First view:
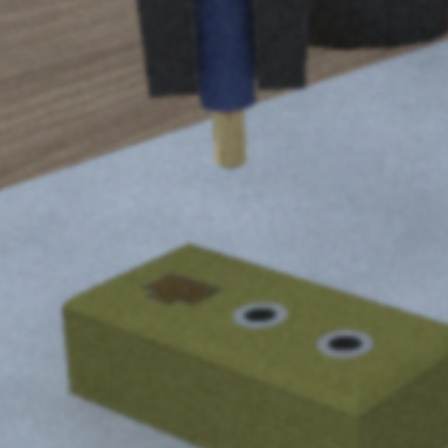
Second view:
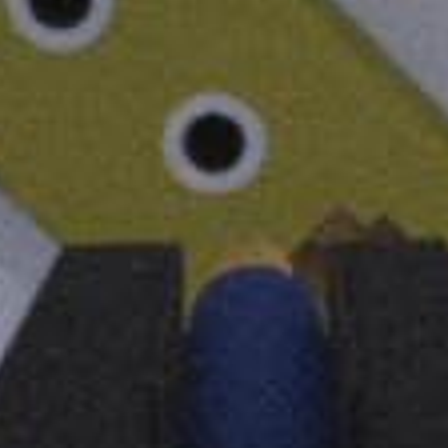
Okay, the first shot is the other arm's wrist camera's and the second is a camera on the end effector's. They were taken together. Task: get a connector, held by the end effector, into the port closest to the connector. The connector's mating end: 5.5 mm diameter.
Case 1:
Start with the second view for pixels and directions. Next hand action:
Shift the connector 3.6 mm left and 1.6 mm toward the camera. Then push it straight in.
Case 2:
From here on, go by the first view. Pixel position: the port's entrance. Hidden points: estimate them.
(260, 315)
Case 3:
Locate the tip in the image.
(231, 165)
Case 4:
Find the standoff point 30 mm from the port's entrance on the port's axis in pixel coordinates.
(252, 153)
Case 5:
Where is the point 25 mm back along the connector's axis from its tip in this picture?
(223, 22)
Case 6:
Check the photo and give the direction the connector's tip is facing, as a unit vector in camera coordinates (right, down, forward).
[0.01, 0.96, 0.29]
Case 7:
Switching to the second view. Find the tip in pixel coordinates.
(254, 270)
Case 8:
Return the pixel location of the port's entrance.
(213, 143)
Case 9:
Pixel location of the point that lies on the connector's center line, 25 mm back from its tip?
(256, 419)
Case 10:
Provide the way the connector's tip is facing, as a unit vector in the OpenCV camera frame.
[-0.01, -0.30, 0.96]
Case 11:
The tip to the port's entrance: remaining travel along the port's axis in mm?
27.6 mm
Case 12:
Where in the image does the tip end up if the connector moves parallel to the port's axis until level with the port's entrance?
(253, 161)
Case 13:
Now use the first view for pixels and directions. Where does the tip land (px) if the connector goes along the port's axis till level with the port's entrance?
(239, 312)
